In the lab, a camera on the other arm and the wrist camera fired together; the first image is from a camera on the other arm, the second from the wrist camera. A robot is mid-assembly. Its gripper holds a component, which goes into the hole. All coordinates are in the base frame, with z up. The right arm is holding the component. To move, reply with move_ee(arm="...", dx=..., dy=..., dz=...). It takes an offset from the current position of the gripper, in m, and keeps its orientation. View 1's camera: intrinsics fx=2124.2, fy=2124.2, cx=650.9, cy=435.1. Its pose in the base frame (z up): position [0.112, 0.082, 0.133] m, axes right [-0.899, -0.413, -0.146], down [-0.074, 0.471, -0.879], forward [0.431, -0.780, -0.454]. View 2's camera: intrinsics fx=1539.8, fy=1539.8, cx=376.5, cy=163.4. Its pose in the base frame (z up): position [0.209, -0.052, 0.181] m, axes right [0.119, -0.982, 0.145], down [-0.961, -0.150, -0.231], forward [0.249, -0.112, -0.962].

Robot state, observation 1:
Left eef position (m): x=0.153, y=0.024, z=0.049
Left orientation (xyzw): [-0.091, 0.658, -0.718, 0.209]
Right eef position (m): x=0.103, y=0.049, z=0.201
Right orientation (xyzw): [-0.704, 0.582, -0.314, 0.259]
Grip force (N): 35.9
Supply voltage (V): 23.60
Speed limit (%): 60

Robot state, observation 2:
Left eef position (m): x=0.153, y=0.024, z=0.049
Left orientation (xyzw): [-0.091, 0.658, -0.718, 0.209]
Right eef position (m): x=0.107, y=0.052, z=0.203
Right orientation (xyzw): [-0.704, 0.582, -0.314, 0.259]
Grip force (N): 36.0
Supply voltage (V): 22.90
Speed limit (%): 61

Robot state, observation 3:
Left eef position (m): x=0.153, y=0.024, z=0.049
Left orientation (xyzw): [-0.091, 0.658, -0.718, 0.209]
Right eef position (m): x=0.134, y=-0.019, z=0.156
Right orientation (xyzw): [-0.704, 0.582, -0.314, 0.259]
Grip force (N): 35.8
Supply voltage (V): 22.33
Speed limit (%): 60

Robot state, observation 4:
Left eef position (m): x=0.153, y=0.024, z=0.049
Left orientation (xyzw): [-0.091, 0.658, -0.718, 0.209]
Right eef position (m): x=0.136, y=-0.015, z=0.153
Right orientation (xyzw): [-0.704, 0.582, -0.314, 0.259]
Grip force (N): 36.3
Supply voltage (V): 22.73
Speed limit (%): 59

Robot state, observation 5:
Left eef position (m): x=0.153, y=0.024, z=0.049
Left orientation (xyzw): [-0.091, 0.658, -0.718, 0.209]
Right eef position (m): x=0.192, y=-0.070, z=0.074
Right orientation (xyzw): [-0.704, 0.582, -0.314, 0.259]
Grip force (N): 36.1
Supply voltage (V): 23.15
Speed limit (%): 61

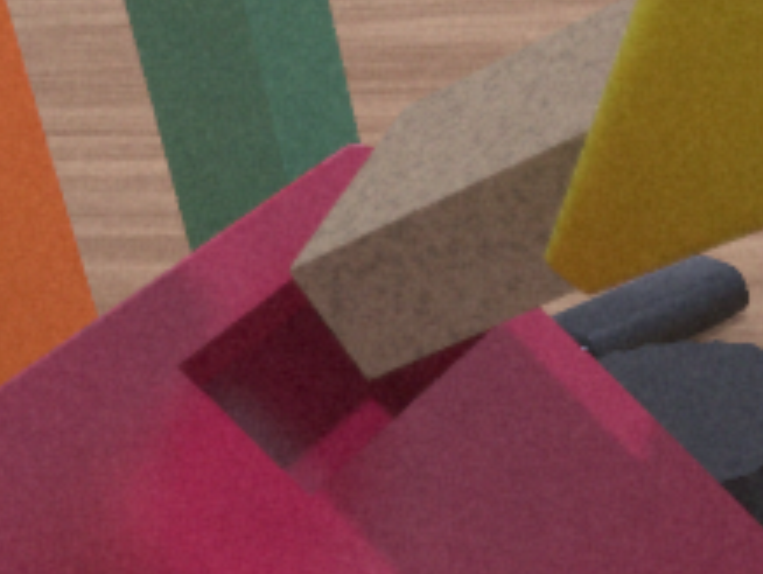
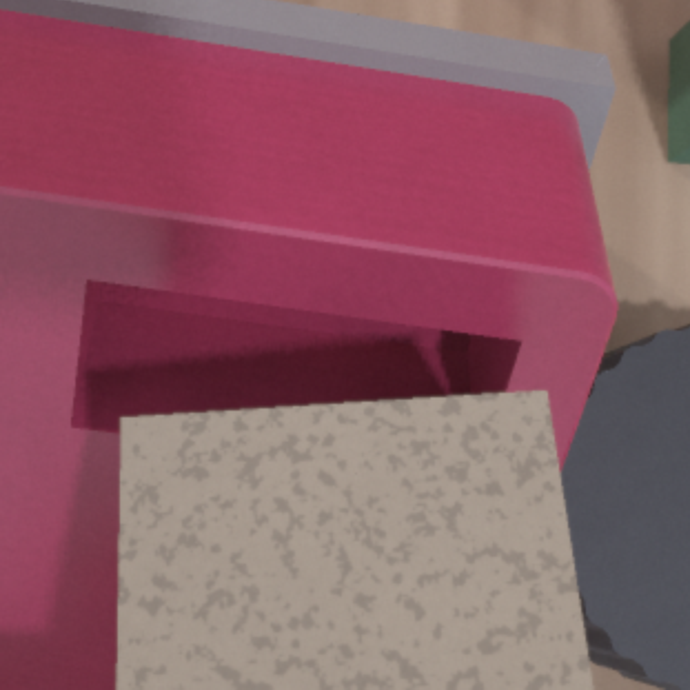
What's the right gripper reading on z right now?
0.074 m
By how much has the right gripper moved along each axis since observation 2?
x=0.085, y=-0.122, z=-0.129
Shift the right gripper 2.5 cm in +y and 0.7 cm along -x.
move_ee(arm="right", dx=-0.007, dy=0.025, dz=0.000)
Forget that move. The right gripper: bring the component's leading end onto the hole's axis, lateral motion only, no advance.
move_ee(arm="right", dx=-0.003, dy=0.003, dz=-0.003)
